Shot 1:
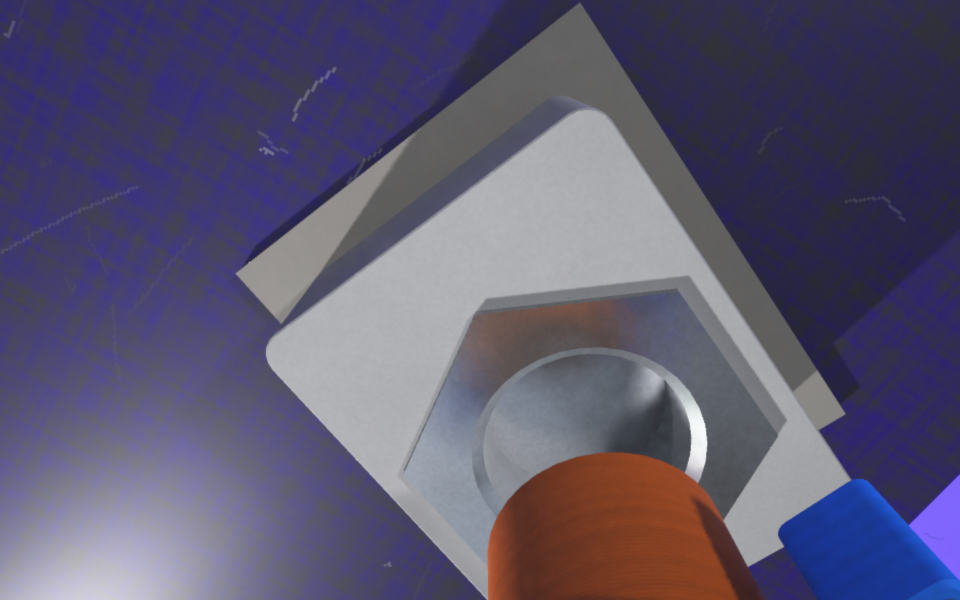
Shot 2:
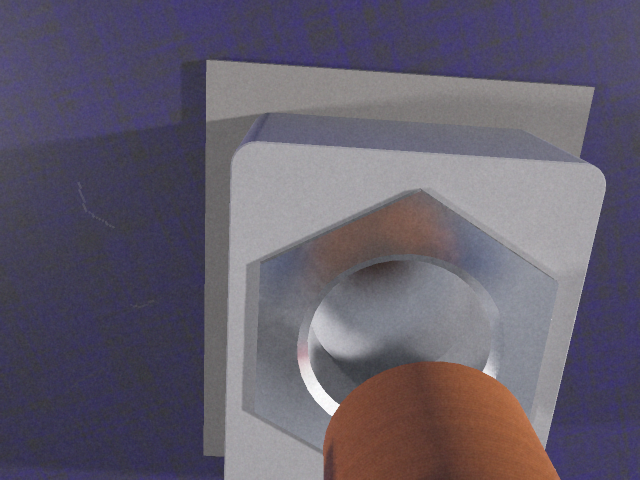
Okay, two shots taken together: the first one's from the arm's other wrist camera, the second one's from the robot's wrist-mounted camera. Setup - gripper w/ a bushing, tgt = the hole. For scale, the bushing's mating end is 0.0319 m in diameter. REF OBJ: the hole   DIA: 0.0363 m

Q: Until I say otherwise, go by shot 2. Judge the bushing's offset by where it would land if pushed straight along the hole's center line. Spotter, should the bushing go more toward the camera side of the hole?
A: Yes

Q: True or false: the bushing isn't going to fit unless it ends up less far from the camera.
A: True

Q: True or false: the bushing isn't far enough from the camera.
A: False
